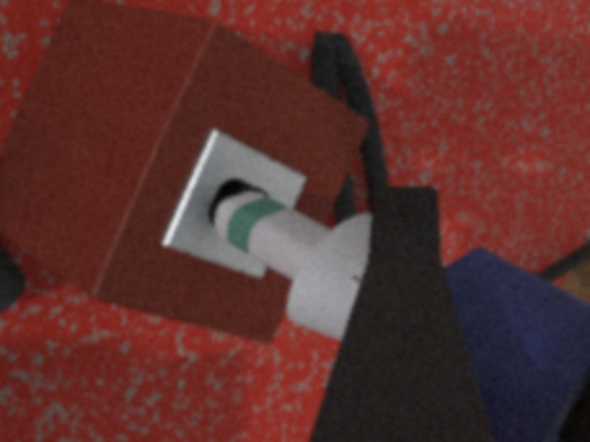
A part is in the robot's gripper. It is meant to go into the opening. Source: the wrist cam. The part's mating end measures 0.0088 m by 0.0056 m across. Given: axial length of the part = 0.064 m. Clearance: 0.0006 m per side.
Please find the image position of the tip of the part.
(234, 211)
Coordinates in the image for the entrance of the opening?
(240, 209)
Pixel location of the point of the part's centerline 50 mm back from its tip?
(566, 396)
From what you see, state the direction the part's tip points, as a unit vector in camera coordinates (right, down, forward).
[-0.82, -0.46, 0.32]
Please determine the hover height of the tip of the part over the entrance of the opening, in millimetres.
1.0 mm
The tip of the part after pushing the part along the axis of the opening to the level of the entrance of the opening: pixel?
(229, 209)
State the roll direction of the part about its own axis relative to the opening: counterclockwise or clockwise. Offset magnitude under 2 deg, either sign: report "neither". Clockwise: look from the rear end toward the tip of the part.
counterclockwise
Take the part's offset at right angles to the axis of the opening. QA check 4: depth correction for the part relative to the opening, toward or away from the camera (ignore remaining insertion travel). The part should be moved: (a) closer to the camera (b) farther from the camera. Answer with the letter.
b
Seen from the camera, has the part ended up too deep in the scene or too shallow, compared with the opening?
Too shallow
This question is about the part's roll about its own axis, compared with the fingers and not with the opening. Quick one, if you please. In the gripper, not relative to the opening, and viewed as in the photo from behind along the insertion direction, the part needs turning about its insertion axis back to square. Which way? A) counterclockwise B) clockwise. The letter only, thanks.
A
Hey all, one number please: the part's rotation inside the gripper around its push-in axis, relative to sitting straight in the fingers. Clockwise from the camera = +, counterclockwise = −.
12°
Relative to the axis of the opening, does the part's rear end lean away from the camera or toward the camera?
away
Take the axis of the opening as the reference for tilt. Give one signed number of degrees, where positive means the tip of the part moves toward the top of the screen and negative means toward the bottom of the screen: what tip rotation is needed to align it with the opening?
-4
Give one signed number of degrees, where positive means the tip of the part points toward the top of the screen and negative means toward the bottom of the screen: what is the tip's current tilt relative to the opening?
4
